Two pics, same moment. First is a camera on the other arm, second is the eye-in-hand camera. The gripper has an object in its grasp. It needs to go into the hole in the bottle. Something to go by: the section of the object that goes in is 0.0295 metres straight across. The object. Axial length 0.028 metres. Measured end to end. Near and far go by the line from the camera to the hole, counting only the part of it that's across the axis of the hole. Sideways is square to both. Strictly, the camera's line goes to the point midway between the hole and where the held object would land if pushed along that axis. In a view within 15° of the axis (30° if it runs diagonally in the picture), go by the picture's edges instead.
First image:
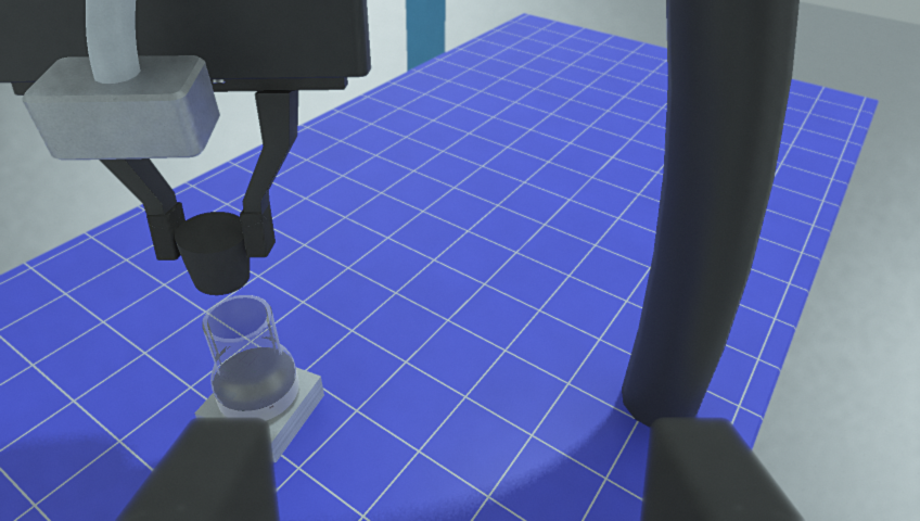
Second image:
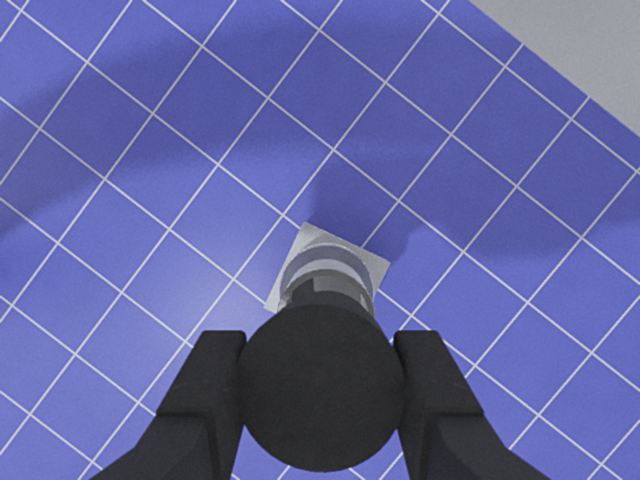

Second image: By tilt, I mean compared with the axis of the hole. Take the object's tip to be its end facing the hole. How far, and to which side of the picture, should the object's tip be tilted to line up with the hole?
3° to the left

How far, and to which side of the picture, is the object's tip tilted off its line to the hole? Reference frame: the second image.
3° to the right

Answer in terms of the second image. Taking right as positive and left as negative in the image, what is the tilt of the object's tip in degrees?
3°

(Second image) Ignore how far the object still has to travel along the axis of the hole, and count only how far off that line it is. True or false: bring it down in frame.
True
